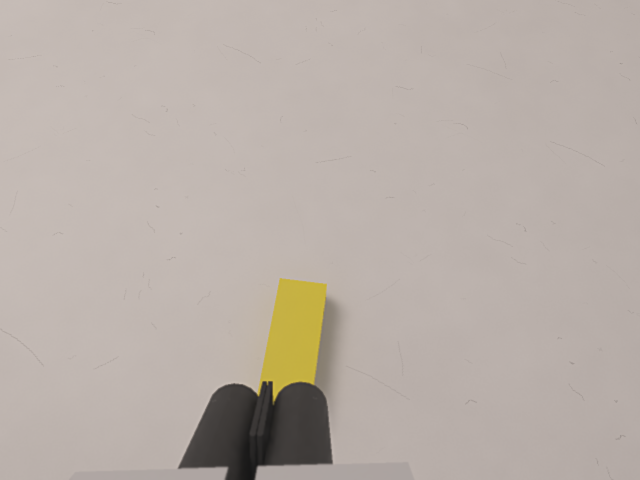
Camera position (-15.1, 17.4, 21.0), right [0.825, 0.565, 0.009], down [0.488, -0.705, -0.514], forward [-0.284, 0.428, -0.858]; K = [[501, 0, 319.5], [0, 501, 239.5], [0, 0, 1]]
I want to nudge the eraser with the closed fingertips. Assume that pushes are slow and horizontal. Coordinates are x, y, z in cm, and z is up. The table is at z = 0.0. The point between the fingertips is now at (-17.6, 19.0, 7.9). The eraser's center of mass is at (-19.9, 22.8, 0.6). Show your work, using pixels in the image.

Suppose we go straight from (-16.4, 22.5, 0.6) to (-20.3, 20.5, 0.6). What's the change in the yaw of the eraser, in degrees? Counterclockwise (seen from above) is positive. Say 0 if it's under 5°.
Center of mass: (294, 342)
Path: (361, 395) to (253, 380)
Looking along the push, its line passes 1.8 cm left of the center of mass.
Pushing on the left turns it clockwise.
Answer: -56
